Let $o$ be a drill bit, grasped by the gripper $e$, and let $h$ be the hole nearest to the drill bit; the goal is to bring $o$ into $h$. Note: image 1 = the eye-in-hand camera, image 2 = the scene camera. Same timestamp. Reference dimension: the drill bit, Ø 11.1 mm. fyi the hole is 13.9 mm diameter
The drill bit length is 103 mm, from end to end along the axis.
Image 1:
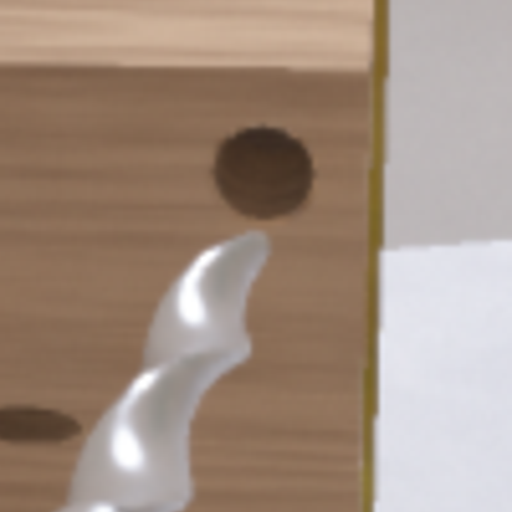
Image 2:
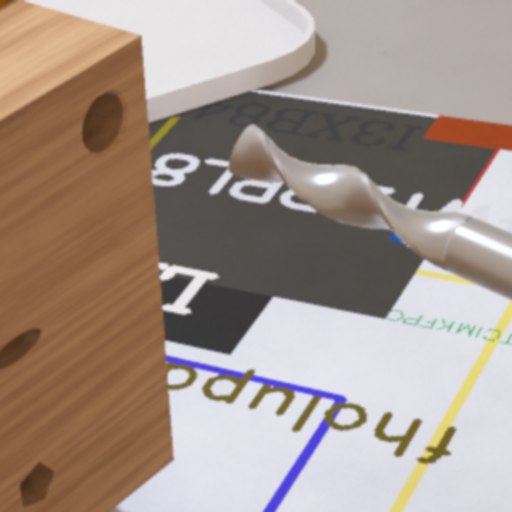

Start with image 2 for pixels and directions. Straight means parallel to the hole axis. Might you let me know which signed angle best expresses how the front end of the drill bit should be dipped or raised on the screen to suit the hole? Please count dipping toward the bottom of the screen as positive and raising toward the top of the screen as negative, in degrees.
+4°
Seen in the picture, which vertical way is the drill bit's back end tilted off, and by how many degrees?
Down, 4°
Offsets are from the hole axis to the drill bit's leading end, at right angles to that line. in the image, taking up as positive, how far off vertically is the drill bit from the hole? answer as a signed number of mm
+4.2 mm
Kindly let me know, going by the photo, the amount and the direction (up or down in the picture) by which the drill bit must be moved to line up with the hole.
Down, 4.2 mm
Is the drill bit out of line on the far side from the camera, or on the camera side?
On the camera side, 3.3 mm.
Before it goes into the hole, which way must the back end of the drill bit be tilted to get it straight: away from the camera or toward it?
The back end must be tilted 5° away from the camera.
